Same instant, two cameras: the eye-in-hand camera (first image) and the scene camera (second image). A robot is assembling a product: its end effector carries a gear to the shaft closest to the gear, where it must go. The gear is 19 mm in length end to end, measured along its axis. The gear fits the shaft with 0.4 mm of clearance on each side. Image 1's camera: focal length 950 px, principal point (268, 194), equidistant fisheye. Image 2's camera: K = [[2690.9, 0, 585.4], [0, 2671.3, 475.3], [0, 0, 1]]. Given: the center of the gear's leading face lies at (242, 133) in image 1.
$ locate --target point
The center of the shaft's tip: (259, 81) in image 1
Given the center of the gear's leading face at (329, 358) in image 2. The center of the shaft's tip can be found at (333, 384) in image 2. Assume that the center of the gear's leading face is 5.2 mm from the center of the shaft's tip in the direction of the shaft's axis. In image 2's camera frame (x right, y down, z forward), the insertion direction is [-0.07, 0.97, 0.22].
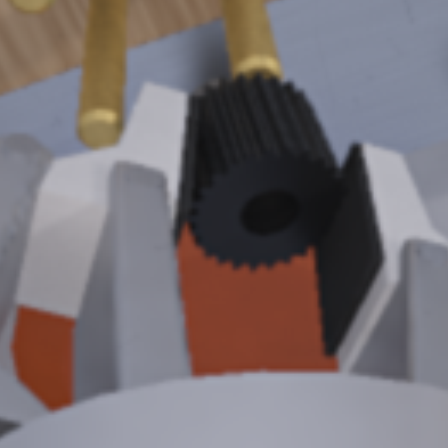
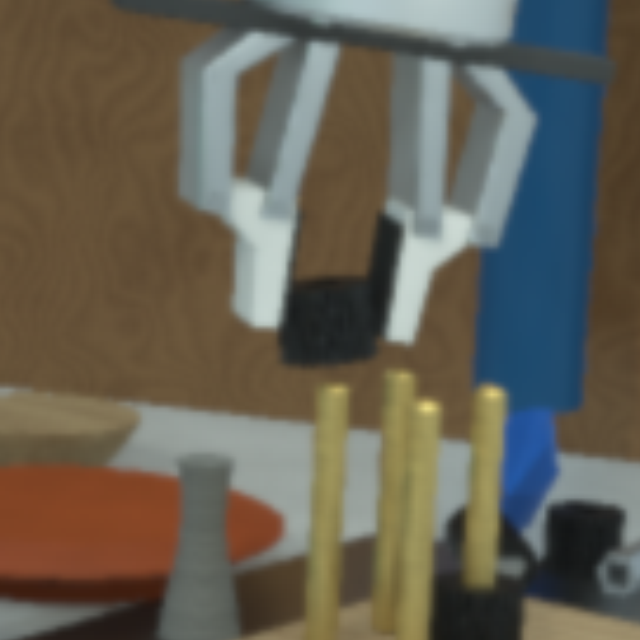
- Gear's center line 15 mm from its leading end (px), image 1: (263, 195)
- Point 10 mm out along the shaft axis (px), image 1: (265, 115)
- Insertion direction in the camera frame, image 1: [-0.11, -0.61, 0.79]
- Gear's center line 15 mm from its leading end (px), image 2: (323, 298)
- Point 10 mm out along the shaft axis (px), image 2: (334, 344)
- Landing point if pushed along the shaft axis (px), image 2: (328, 378)
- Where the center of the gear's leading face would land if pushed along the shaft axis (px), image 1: (239, 116)
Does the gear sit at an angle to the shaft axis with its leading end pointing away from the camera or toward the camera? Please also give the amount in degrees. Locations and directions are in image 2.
0.0 degrees
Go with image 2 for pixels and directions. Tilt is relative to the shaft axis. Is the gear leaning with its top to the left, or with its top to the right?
Top to the left
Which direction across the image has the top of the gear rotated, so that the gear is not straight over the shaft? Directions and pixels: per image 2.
Left
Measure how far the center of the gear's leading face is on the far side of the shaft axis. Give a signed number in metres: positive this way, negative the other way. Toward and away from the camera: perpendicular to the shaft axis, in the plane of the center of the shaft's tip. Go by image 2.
0.0071
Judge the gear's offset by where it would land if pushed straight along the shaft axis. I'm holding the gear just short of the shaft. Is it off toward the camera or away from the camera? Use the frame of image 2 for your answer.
It's off away from the camera.
